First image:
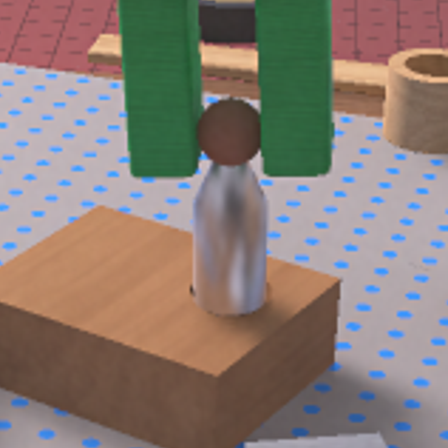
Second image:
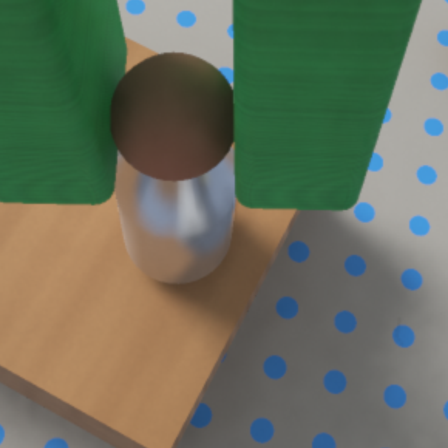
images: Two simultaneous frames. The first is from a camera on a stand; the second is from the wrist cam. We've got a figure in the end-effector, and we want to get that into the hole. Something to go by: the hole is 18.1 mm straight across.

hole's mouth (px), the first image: [231, 290]
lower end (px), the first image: [229, 299]
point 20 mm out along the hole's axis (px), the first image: [236, 206]
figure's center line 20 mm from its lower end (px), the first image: [230, 214]
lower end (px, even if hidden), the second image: [178, 232]
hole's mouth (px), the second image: [179, 191]
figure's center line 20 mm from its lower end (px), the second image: [176, 180]
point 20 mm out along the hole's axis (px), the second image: [185, 135]
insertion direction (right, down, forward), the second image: [-0.11, 0.45, 0.89]
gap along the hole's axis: 0.0012 m
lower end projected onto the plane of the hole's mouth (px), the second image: [177, 234]
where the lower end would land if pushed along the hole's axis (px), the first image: [229, 304]

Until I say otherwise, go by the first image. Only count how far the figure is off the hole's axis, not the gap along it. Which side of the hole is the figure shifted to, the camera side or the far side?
The camera side, 6.7 mm.

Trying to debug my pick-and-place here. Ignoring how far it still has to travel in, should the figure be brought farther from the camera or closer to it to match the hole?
Farther

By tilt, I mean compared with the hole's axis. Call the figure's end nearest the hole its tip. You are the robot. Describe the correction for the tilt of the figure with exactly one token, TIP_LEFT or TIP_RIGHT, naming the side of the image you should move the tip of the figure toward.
TIP_LEFT

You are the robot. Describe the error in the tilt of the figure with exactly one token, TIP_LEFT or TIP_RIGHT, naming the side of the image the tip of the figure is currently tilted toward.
TIP_RIGHT

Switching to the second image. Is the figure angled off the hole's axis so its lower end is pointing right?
yes

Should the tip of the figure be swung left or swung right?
It should be swung left.
